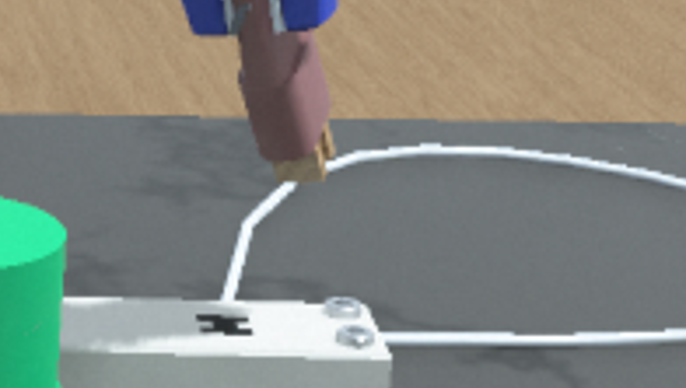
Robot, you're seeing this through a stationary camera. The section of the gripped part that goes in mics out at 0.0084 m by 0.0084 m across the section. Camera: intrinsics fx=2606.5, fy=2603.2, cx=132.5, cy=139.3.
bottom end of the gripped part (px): x=306, y=168
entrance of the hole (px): x=224, y=325
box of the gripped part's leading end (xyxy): [280, 153, 333, 183]
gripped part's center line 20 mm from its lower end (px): x=280, y=74
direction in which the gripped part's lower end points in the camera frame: [0.25, 0.79, 0.56]
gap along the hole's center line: 28 mm
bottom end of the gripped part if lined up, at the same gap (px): x=236, y=171
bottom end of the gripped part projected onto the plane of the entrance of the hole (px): x=293, y=321
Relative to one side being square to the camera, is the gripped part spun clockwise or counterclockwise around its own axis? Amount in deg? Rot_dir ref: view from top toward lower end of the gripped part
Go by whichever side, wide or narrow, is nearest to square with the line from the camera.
Unclear from this view: probably between 35.0 degrees clockwise and 1.0 degrees clockwise. I'd look again from closer, or from another side.
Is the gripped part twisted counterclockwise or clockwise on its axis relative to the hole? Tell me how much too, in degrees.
Can't tell exactly from this view: somewhere between 41.0 degrees clockwise and 7.0 degrees clockwise. I'd look again from closer, or from another side.
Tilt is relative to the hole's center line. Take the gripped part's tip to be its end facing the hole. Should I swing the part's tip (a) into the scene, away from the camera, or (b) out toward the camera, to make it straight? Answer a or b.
b
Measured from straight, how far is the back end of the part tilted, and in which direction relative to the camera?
20.1°, toward the camera
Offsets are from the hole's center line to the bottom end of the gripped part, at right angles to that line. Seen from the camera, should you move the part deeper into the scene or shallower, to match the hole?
Shallower
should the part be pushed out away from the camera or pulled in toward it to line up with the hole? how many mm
pulled in toward the camera, 5 mm
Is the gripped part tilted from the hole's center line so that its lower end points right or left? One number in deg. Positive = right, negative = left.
16.7
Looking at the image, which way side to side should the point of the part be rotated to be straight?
Left
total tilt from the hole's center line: 25.9 degrees
